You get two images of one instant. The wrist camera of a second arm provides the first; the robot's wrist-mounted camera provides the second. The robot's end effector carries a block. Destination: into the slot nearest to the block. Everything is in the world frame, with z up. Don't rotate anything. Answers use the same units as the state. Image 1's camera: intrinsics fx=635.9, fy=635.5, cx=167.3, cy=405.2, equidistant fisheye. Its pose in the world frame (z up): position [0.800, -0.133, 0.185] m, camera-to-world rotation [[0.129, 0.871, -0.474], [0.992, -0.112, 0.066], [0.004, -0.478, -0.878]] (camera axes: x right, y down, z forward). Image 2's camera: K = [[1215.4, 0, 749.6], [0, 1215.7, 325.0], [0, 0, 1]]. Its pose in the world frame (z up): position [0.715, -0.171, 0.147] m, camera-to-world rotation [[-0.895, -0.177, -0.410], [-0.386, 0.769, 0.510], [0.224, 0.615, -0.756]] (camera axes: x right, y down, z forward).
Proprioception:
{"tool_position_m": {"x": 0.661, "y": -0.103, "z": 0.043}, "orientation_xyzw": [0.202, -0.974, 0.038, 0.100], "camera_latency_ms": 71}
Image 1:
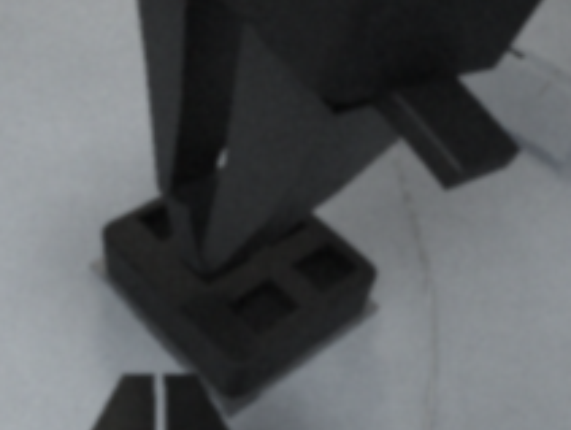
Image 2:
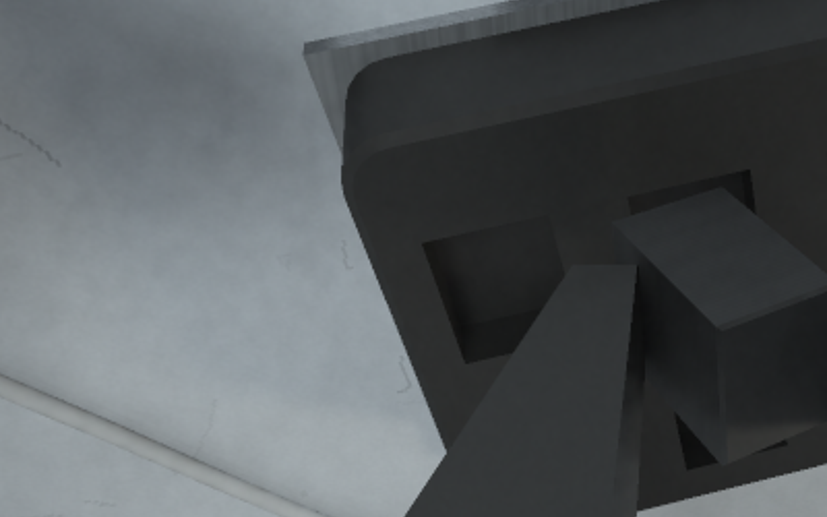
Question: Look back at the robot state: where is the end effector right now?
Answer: {"x": 0.661, "y": -0.103, "z": 0.043}
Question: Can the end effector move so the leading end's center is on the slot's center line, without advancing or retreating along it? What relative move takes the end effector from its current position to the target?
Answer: {"x": -0.007, "y": 0.002, "z": 0.000}
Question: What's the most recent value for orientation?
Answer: [0.202, -0.974, 0.038, 0.100]
